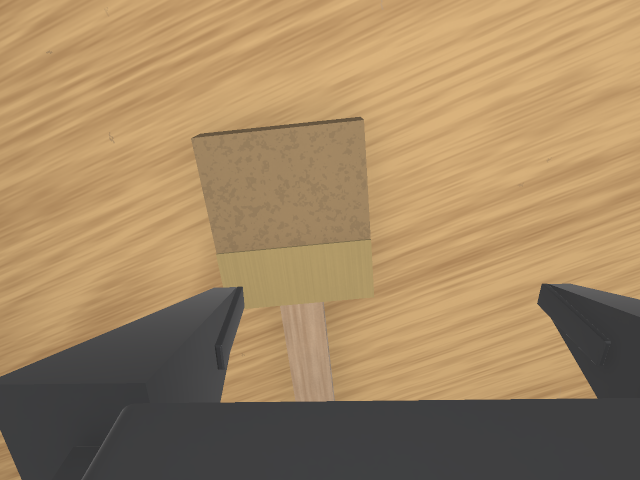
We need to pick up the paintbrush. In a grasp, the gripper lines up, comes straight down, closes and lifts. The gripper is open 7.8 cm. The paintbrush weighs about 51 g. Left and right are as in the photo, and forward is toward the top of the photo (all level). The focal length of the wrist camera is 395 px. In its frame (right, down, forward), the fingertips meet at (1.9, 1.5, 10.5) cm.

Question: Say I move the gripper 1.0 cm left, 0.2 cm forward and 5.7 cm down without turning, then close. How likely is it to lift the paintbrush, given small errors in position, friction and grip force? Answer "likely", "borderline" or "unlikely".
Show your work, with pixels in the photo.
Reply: Open fingertips: (243, 216) and (440, 214)
Their height above the table: 0.7 cm
Way in: a finger hits the paintbrush at (238, 227).
Answer: unlikely
